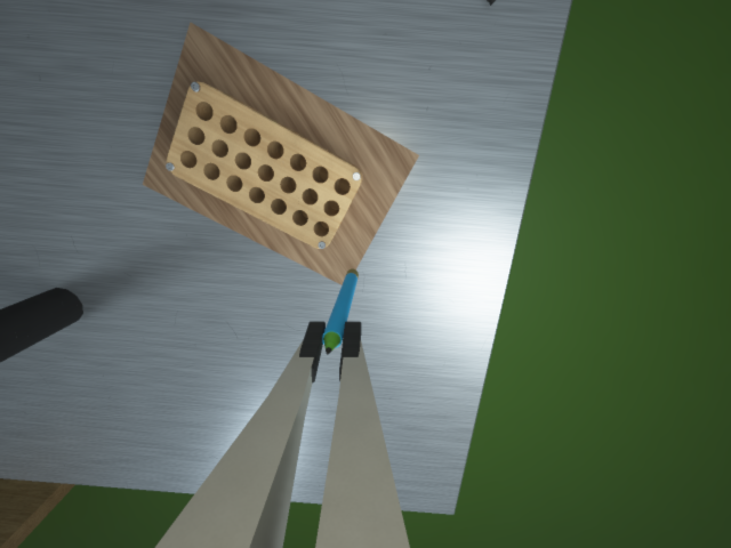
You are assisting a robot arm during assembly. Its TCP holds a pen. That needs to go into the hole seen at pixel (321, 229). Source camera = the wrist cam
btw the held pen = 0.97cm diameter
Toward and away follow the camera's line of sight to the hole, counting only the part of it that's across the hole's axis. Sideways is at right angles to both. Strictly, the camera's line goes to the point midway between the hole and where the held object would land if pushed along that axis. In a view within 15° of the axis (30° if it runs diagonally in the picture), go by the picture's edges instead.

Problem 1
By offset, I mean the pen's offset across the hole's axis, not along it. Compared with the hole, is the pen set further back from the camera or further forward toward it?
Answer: Further back
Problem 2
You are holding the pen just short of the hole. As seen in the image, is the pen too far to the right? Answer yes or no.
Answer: Yes
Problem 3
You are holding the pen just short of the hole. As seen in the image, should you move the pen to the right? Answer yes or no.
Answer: No
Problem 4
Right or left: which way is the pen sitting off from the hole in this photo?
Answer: right
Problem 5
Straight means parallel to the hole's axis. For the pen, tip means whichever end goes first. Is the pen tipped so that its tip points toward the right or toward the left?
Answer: Its tip points toward the right.
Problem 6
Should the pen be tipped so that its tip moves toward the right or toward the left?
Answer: Its tip should move toward the left.
